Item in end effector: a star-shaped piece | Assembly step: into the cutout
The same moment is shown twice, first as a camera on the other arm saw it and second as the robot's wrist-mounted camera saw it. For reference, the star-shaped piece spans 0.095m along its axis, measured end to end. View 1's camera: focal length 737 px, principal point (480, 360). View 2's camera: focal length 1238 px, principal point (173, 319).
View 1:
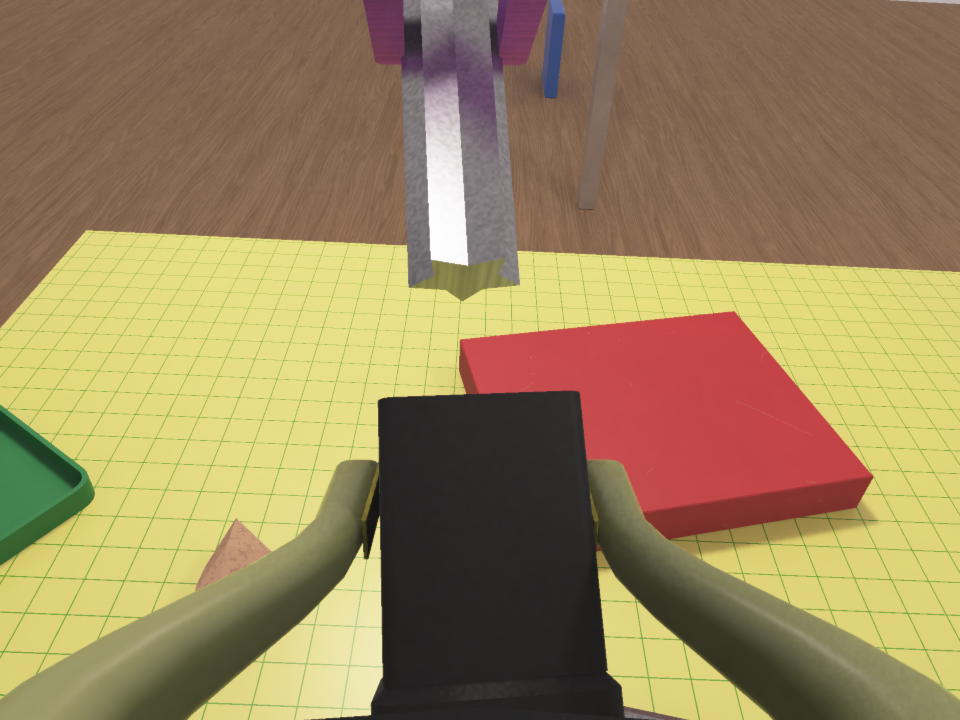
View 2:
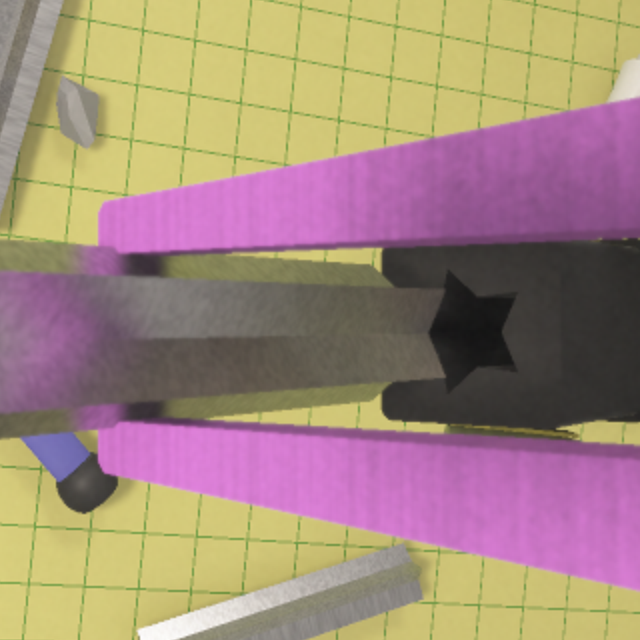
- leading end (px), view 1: (465, 279)
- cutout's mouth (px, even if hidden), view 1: (473, 417)
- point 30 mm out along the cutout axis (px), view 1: (463, 244)
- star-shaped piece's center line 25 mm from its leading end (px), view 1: (458, 148)
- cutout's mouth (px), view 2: (466, 331)
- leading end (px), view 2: (391, 333)
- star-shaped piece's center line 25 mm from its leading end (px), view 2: (293, 334)
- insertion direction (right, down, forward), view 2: [0.62, 0.00, 0.78]
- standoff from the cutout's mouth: 23.6 mm
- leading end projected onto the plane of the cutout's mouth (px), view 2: (466, 331)
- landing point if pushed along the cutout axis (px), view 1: (473, 417)
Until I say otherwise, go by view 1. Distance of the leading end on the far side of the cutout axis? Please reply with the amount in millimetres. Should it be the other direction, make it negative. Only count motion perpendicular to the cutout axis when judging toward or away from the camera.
0.0
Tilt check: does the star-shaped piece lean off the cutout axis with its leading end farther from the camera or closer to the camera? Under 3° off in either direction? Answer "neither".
neither
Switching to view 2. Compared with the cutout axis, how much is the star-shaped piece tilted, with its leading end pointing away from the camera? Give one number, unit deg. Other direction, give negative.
0.0
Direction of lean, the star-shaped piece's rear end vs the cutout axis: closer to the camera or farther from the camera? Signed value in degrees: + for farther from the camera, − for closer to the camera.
0.0
